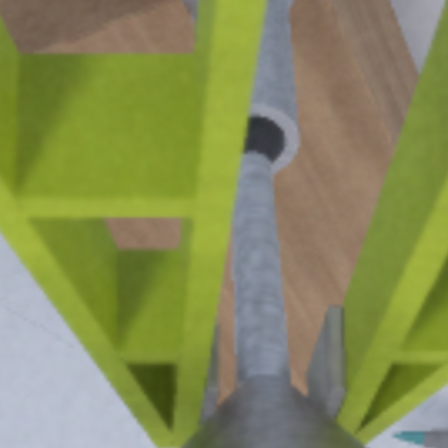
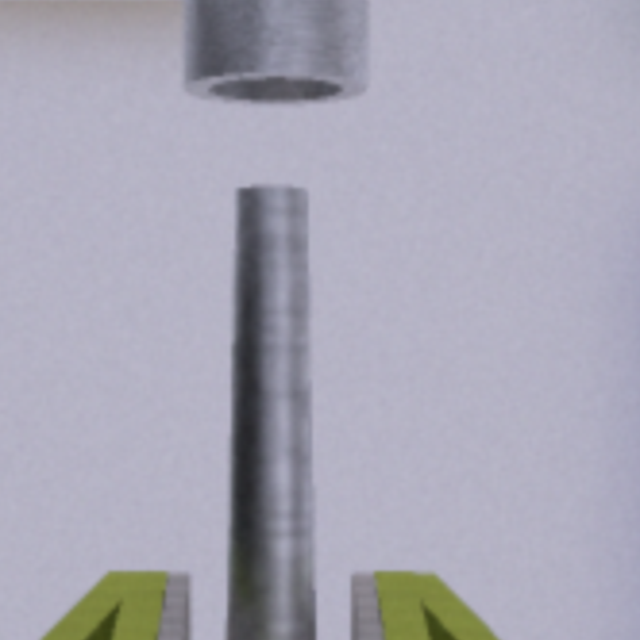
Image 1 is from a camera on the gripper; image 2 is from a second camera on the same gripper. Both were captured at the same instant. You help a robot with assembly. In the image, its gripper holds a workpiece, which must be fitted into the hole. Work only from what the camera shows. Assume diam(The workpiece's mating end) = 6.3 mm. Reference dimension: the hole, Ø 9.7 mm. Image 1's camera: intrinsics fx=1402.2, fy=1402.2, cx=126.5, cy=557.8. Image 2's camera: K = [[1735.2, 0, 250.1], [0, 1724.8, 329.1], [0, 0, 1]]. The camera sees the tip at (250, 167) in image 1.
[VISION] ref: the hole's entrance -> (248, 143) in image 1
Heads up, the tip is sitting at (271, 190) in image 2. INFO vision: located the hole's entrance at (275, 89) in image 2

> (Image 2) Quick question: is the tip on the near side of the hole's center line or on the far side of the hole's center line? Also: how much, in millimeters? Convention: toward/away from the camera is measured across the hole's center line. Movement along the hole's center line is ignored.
Near side, 3.6 mm
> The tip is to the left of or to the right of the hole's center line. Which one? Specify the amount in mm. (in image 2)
Left, 0.3 mm
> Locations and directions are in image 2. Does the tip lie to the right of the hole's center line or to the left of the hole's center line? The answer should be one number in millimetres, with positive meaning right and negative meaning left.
-0.3
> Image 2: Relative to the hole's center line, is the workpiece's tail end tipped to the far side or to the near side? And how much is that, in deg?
0°
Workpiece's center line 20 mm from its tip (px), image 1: (258, 292)
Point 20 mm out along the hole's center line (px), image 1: (255, 262)
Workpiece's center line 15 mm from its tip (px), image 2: (271, 403)
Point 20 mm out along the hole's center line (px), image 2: (275, 365)
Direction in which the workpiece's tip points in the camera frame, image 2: [0.00, -1.00, 0.04]
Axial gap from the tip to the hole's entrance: 7.8 mm
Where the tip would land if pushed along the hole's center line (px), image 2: (271, 80)
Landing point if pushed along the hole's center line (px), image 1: (248, 122)
